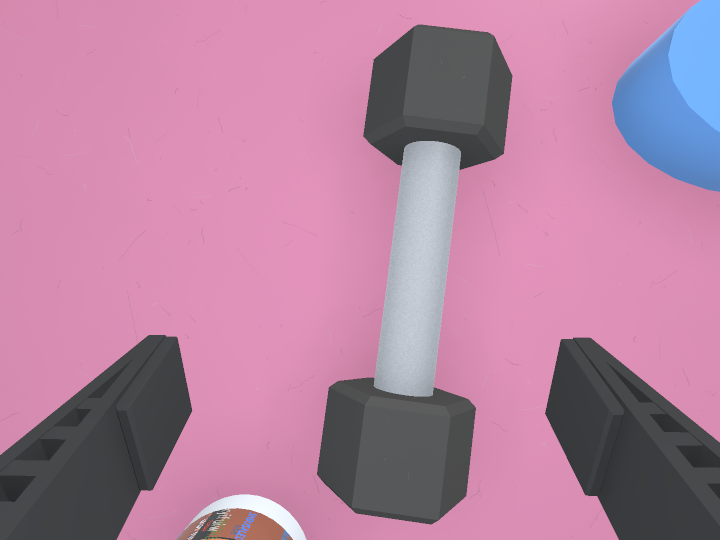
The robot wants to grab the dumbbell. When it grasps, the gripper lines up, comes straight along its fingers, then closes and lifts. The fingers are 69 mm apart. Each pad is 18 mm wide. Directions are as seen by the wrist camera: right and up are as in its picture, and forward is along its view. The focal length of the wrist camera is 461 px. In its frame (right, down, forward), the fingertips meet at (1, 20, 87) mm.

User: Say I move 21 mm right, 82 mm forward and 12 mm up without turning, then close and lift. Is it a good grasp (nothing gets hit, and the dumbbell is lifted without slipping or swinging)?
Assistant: No.

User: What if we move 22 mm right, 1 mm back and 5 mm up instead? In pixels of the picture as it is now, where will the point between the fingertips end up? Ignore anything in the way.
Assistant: (484, 352)

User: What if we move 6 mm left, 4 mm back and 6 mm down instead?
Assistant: (336, 413)

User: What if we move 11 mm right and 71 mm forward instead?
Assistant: (397, 328)

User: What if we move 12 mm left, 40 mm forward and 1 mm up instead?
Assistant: (322, 336)
